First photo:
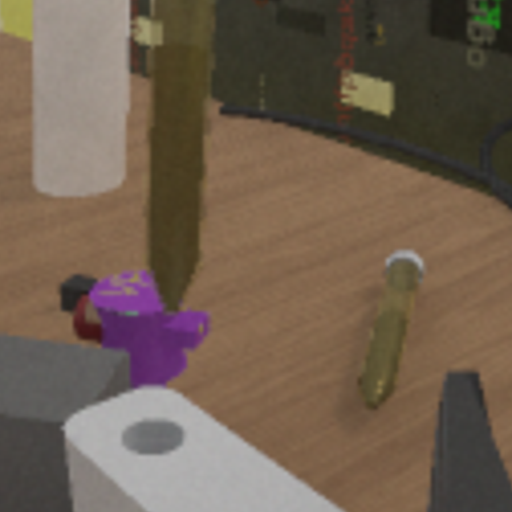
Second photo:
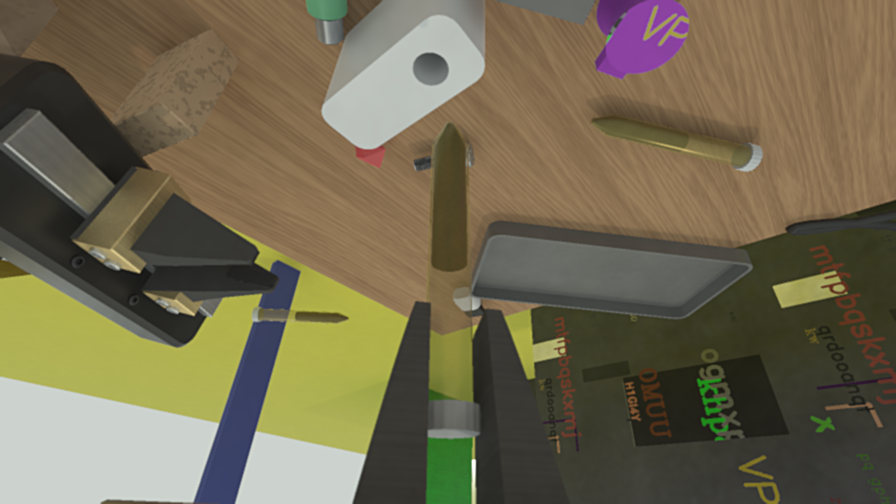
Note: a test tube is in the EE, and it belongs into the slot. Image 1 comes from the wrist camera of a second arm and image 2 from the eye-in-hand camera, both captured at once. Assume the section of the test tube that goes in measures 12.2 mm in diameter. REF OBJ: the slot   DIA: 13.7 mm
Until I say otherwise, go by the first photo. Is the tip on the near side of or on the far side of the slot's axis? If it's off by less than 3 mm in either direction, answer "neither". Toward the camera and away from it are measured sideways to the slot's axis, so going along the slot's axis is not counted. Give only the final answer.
Far side
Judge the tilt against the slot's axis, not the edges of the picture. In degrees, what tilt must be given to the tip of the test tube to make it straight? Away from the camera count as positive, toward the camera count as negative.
+2°
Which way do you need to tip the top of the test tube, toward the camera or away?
toward
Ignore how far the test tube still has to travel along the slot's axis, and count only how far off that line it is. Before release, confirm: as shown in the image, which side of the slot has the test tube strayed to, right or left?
Right
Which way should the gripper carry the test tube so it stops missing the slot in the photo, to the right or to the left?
It should carry it to the left.
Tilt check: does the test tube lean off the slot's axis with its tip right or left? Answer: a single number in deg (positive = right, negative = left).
-4
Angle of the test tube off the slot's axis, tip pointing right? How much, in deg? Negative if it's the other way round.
-4
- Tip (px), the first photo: [171, 312]
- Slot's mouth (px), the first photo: [153, 436]
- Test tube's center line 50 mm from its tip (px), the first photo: [180, 76]
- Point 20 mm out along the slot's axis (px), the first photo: [148, 355]
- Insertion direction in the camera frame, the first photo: [0.01, 0.92, 0.40]
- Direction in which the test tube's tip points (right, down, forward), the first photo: [-0.06, 0.93, 0.36]
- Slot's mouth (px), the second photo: [430, 69]
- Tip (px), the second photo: [450, 124]
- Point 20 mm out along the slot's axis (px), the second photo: [426, 103]
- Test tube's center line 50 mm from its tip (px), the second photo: [449, 247]
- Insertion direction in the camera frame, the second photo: [0.05, -0.83, 0.56]
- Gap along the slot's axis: 25.3 mm
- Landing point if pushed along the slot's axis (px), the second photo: [453, 80]
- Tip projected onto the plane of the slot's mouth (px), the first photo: [176, 414]
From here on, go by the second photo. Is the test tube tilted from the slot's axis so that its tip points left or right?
Left
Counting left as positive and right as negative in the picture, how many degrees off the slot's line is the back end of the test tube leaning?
-3°
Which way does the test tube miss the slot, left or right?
right
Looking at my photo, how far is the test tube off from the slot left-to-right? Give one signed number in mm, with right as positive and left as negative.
+8.9 mm
